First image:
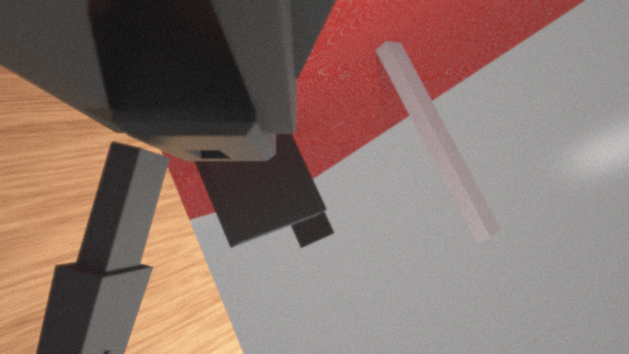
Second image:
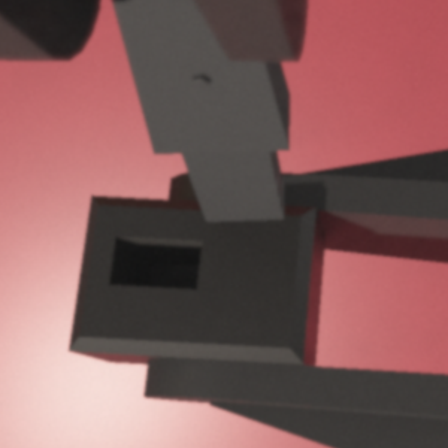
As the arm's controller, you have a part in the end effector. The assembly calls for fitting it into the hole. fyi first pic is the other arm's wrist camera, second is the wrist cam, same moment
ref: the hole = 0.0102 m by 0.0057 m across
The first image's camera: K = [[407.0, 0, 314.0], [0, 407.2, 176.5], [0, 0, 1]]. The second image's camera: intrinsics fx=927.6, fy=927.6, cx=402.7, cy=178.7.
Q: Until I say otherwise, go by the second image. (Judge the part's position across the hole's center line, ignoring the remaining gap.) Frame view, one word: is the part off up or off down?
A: up
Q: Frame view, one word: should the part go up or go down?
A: down
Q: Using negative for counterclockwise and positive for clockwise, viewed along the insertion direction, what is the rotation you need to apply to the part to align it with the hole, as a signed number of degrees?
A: +5°
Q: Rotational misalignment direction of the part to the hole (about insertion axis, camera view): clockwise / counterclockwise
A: counterclockwise
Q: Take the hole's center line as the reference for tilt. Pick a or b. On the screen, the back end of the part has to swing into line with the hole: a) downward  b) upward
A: a
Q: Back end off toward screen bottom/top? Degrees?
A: Toward screen top, 14°
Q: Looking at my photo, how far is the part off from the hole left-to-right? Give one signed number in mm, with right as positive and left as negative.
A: +10.3 mm
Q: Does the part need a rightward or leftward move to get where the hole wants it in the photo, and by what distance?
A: Leftward, 10.3 mm
